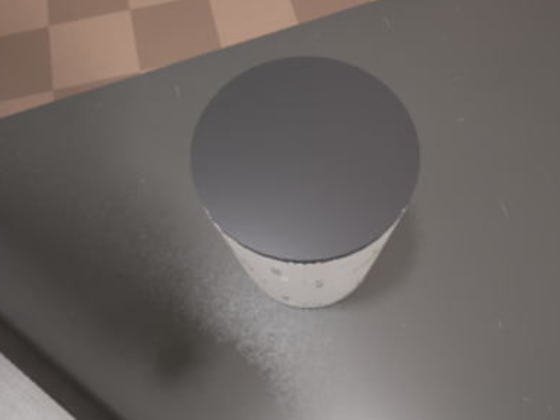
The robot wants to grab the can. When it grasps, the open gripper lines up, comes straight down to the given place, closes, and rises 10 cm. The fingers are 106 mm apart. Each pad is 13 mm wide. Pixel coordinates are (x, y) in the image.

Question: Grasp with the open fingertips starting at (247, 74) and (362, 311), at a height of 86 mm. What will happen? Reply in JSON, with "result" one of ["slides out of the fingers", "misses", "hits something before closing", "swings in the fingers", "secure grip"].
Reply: {"result": "secure grip"}
